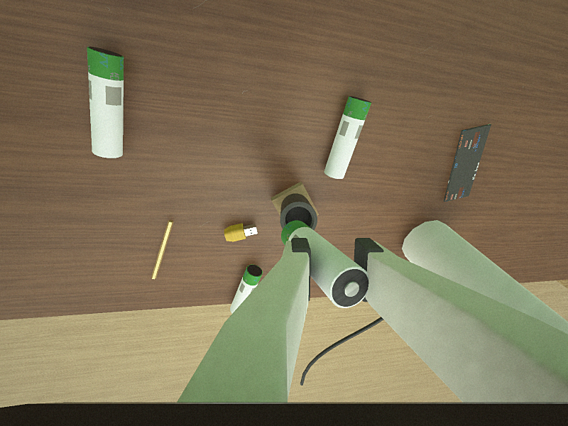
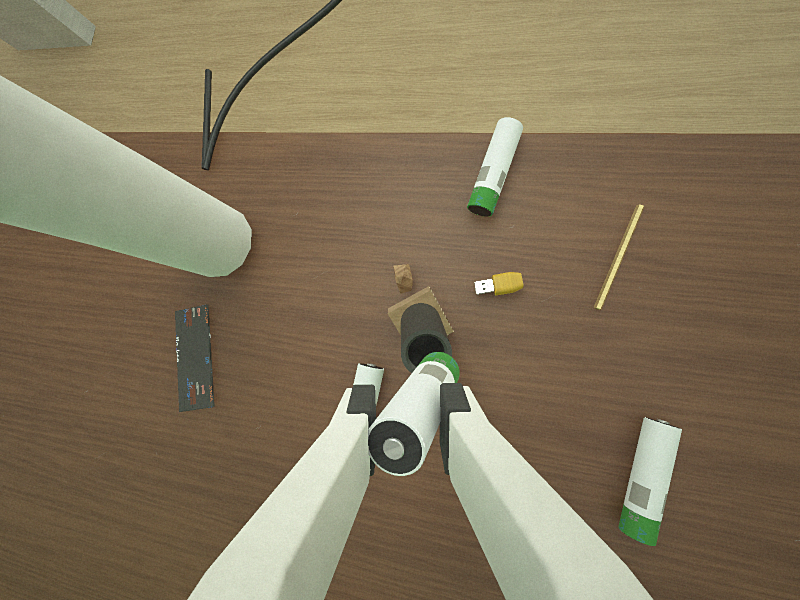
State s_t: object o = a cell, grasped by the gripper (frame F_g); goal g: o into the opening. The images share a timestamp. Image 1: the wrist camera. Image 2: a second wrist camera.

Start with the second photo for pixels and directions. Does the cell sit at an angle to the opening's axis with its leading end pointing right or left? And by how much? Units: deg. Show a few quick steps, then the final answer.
Leading end at (439, 371)
50 mm back along its center line: (408, 423)
If it were straight, that would be at (455, 437)
The difference has a component of 43.0 px left
At about 3.07 px/mm, that's 43.0 / 3.07 = 14.0 mm
Its tail end leans asin(14.0 / 50) = 16° that way, so its leading end points right
So: Right, 16°

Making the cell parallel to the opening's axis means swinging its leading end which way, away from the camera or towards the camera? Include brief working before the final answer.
Leading end at (439, 371)
50 mm back along its center line: (408, 423)
If it were straight, that would be at (455, 437)
The difference has a component of 19.0 px towards the camera
At about 2.72 px/mm, that's 19.0 / 2.72 = 7.0 mm
Its tail end leans asin(7.0 / 50) = 8° that way, so its leading end points away from the camera
So: Towards

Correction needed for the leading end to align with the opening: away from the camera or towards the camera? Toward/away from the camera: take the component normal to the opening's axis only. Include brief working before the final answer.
The second photo: leading end at (439, 371), opening at (426, 353)
The first photo: leading end at (294, 234), opening at (298, 220)
Let g be the gap along the axis, d the offset away from the second photo's camera, and s the offset to the right in the second photo
s ≈ 4.4 mm
In the second photo it looks 8.7 mm out along the axis: 0.39 g + 0.92 d - 0.03 s = 8.7
In the first photo it looks 7.9 mm out along the axis: 0.22 g - 0.97 d - 0.06 s = 7.9
Solving: g = 27.7 mm, d = -2.1 mm
So: Away
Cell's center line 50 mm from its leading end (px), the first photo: (332, 270)
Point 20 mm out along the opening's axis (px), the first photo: (300, 226)
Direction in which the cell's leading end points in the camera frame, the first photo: [-0.30, -0.25, 0.92]
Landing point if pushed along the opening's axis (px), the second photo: (434, 348)
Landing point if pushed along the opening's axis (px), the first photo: (293, 224)
